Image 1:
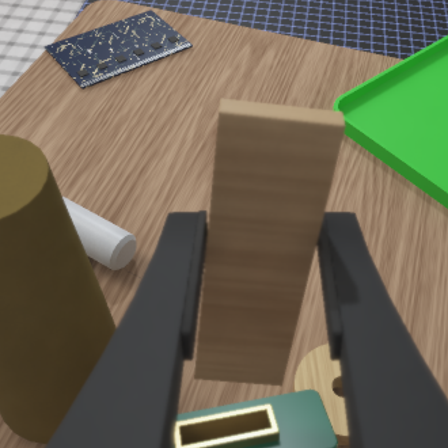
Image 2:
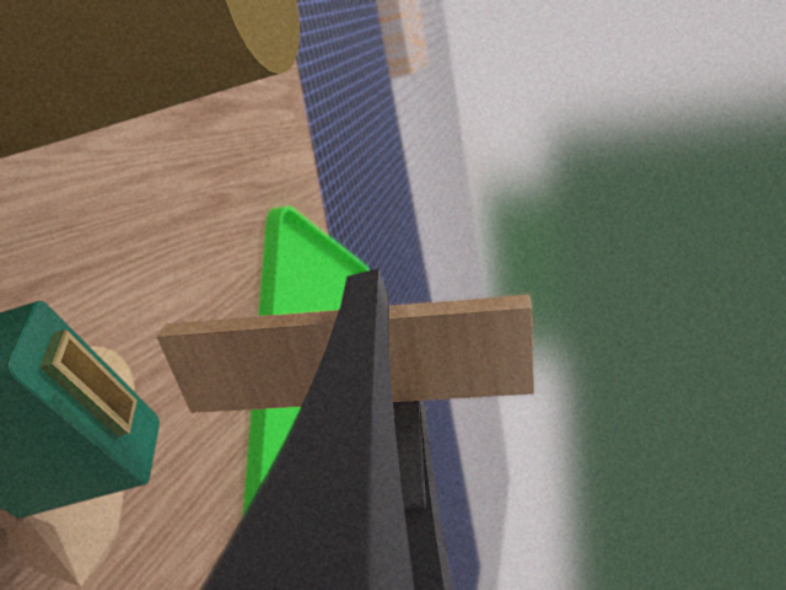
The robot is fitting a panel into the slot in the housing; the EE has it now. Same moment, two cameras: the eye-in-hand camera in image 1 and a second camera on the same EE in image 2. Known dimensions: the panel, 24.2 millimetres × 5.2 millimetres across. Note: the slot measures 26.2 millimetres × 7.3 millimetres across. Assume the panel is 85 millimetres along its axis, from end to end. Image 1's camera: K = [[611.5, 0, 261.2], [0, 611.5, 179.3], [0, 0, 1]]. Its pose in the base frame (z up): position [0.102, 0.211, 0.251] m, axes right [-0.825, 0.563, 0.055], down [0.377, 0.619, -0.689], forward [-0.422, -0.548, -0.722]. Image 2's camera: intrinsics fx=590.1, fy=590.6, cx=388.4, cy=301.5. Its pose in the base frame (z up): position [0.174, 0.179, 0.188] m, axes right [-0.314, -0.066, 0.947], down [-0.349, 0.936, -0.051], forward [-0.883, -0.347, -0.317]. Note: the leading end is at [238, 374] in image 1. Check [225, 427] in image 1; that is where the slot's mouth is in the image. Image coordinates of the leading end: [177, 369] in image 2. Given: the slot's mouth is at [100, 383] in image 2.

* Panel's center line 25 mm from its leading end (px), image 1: [248, 316]
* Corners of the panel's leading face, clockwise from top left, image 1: [195, 363], [281, 370], [281, 386], [194, 379]
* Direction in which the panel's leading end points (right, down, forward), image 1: [-0.12, 0.78, 0.61]
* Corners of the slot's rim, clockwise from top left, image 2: [69, 338], [133, 401], [128, 424], [60, 362]
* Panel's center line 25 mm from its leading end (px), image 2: [274, 363]
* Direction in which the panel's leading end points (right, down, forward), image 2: [-0.98, 0.08, 0.16]
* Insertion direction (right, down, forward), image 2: [-0.96, 0.28, 0.10]
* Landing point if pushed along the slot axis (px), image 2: [113, 388]
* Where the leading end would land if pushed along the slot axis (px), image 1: [240, 418]
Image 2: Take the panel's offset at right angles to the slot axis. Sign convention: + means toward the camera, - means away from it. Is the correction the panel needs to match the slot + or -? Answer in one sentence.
The correction is +.
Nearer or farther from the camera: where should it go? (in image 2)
nearer
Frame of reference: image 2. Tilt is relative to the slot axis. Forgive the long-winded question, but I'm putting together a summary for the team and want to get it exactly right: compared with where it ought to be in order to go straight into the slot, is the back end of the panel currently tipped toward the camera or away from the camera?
Toward
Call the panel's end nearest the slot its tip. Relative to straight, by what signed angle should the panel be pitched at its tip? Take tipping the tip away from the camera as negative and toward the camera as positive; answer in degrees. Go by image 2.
+3.7°
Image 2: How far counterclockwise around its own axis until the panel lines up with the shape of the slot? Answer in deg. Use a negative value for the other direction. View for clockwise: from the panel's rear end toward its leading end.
12.8
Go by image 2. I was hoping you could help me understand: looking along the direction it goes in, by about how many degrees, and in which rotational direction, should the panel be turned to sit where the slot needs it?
12.8° counterclockwise
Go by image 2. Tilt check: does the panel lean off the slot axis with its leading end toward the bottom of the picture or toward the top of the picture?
Up
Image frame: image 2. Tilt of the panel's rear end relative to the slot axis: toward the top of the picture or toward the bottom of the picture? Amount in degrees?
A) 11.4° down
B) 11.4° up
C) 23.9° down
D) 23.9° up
A
